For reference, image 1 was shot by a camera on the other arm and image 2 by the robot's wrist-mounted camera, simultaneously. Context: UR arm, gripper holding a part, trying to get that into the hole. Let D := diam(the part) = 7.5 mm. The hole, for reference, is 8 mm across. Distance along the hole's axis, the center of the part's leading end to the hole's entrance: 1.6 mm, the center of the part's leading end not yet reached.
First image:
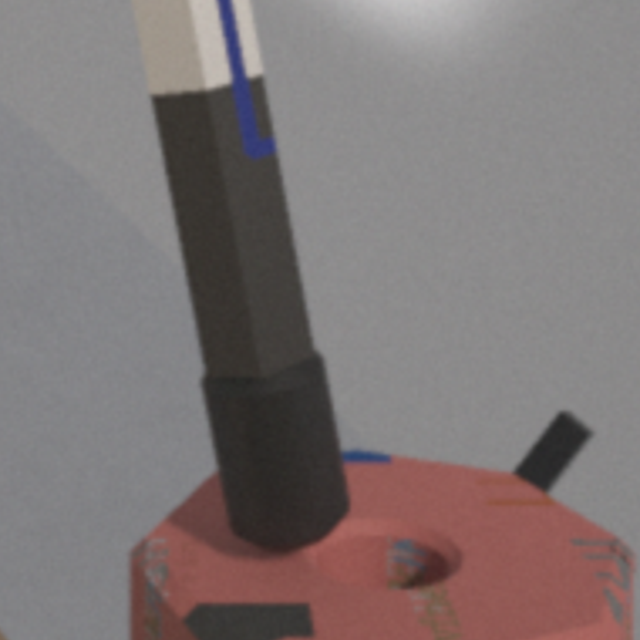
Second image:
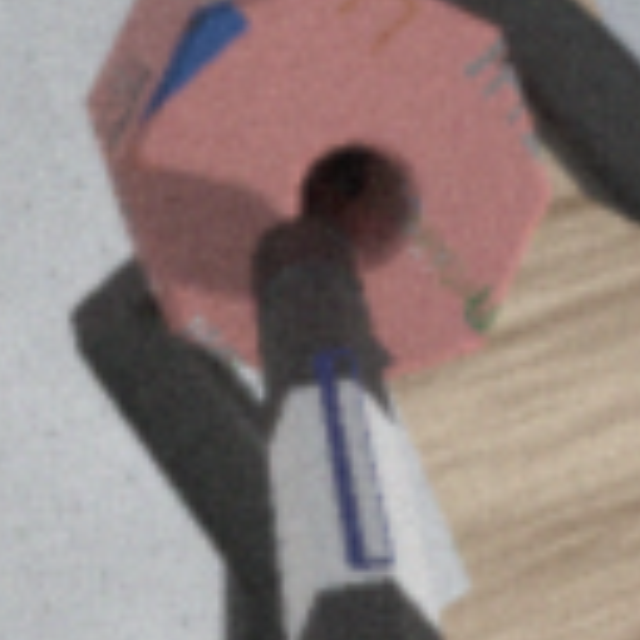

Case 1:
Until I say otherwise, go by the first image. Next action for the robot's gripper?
Tilt the part's tail end 10° to the right and 5° away from the viewer, pivoting on its leading end. Shift the part 5.4 mm to the right and 0.8 mm away from the viewer. Then push it straight in.
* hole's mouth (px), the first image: [382, 551]
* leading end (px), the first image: [292, 527]
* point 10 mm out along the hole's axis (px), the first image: [383, 387]
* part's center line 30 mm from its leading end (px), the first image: [198, 39]
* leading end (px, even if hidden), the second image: [303, 263]
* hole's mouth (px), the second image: [355, 203]
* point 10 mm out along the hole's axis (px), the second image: [382, 228]
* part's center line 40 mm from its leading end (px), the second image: [349, 542]
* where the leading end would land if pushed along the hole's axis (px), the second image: [299, 259]
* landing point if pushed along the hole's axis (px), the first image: [292, 553]
